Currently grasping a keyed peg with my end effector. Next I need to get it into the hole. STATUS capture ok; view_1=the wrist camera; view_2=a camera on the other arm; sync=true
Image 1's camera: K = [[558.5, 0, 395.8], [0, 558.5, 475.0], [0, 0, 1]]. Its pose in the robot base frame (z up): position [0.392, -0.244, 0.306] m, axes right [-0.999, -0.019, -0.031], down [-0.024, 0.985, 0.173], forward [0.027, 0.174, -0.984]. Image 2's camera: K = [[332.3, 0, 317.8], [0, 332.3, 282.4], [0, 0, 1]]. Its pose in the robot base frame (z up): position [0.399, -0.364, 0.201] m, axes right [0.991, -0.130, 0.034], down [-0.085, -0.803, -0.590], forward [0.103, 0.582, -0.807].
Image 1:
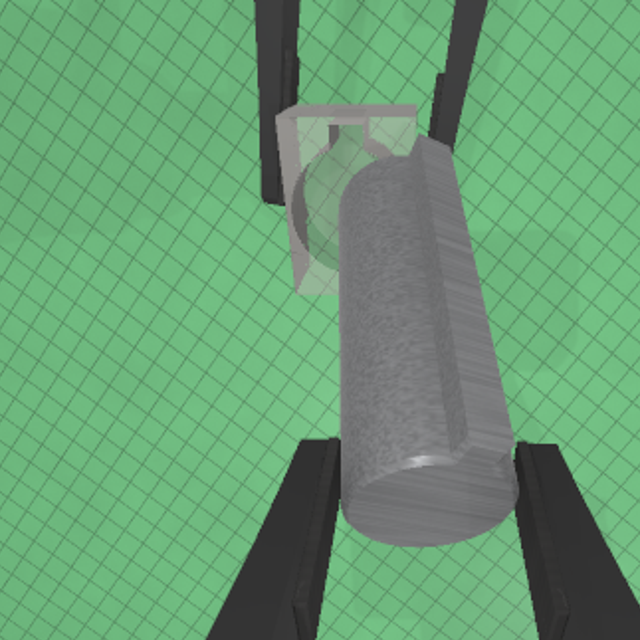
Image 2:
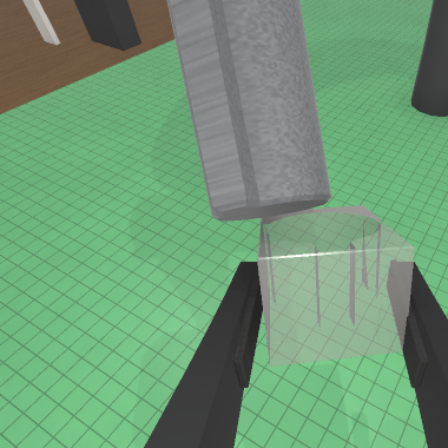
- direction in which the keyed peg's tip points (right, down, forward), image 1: [-0.06, -0.84, 0.54]

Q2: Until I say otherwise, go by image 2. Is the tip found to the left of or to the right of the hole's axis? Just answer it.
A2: left

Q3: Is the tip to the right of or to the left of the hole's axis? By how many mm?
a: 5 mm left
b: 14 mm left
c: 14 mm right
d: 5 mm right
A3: b
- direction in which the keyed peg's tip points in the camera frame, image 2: [0.17, 0.98, 0.13]
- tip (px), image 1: [398, 214]
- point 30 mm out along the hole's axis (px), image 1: [338, 246]

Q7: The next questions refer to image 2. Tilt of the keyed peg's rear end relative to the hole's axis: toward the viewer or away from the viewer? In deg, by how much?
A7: 18° away

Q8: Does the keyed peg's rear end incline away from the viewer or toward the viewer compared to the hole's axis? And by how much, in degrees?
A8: 18° away
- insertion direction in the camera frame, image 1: [0.04, -0.63, 0.78]

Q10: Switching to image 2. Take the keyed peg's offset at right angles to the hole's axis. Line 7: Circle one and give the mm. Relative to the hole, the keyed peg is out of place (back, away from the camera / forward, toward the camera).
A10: Forward, toward the camera, 3 mm
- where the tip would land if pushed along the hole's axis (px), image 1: [398, 209]

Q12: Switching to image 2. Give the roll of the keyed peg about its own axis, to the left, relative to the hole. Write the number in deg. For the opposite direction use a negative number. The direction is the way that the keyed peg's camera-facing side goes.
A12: +24
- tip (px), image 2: [273, 211]
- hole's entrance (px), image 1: [349, 214]
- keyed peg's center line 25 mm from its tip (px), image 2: [256, 120]
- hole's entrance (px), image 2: [323, 225]
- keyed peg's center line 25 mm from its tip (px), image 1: [404, 270]
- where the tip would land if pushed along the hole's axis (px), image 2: [275, 230]

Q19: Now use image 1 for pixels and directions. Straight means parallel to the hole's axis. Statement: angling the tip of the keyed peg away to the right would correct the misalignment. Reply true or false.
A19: true

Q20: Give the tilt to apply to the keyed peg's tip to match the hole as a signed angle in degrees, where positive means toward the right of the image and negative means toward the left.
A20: +6°
